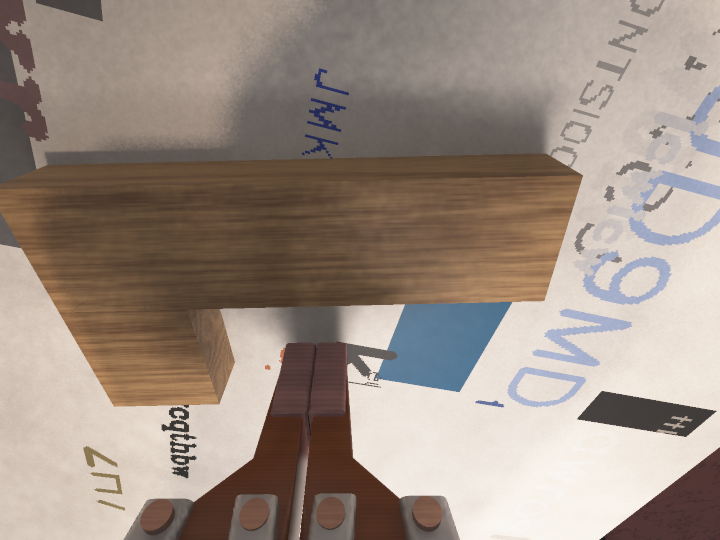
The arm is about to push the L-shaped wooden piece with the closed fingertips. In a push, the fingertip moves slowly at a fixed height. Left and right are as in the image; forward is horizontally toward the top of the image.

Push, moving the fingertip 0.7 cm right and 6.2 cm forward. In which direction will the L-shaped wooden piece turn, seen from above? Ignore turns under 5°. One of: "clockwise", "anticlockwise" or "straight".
anticlockwise

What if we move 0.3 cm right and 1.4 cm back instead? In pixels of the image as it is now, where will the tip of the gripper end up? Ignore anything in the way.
(332, 401)

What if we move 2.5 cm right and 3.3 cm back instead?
(405, 440)

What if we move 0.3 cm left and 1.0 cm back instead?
(310, 392)

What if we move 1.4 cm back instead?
(321, 402)

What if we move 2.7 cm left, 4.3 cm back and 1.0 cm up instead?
(233, 491)
